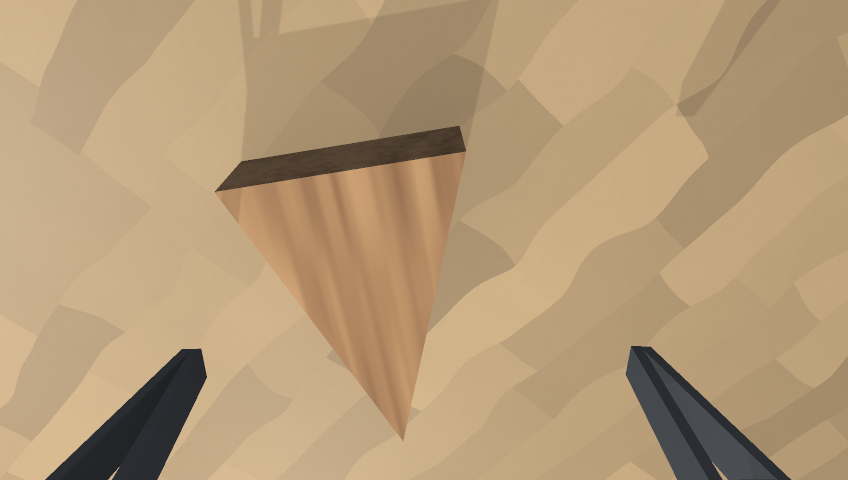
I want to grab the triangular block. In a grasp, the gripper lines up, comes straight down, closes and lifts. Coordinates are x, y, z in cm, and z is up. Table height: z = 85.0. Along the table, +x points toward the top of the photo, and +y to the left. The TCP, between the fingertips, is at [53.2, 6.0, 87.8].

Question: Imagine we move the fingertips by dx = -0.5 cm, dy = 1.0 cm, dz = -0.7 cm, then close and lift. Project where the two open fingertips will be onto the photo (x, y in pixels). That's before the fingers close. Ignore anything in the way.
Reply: [163, 362] and [554, 359]

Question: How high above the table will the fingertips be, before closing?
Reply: 2.1 cm

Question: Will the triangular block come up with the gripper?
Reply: No.
